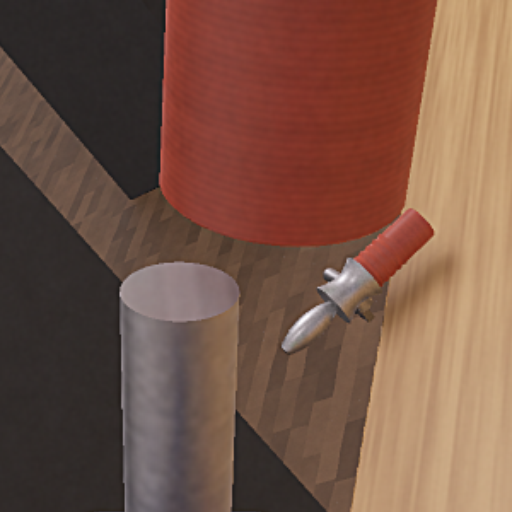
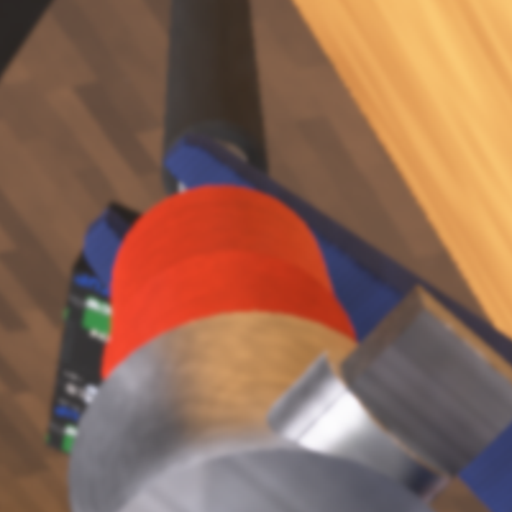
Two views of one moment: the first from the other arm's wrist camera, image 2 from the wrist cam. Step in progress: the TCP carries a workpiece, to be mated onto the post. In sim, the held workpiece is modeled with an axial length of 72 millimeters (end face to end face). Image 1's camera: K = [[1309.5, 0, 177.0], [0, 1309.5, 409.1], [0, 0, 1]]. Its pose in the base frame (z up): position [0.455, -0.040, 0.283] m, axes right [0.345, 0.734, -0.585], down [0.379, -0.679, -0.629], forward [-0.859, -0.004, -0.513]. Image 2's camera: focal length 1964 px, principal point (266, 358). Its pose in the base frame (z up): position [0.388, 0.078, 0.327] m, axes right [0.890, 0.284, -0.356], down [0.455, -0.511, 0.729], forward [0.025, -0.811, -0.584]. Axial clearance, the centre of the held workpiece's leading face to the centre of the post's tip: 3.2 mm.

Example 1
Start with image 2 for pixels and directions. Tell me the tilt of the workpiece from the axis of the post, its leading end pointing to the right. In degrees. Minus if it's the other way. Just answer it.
-2
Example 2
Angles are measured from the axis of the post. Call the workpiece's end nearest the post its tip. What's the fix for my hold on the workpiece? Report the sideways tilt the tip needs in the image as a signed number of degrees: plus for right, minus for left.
2°
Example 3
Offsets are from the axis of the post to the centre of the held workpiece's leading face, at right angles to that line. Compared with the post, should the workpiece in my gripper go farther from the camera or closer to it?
It should go farther from the camera.
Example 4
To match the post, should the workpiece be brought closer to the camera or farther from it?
Farther
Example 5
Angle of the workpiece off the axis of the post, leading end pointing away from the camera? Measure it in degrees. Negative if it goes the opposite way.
+1
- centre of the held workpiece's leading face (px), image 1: (282, 189)
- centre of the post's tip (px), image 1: (179, 290)
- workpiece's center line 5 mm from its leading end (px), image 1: (289, 109)
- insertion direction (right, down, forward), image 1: [-0.01, 0.82, 0.57]
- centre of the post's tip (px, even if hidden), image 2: (221, 388)
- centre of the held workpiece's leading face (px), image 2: (219, 286)
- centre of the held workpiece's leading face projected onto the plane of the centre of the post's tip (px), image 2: (218, 270)
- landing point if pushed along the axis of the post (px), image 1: (279, 238)
